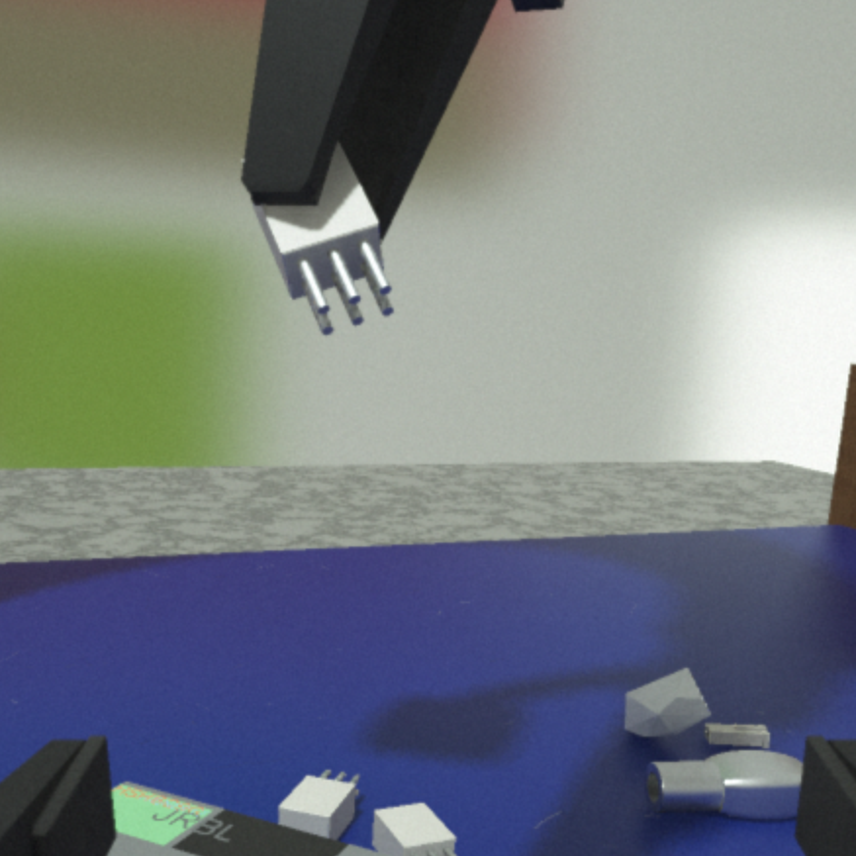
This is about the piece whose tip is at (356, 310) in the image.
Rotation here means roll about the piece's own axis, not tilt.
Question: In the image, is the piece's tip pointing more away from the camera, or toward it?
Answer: toward
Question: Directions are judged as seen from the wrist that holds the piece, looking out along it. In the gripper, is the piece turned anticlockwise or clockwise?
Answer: anticlockwise
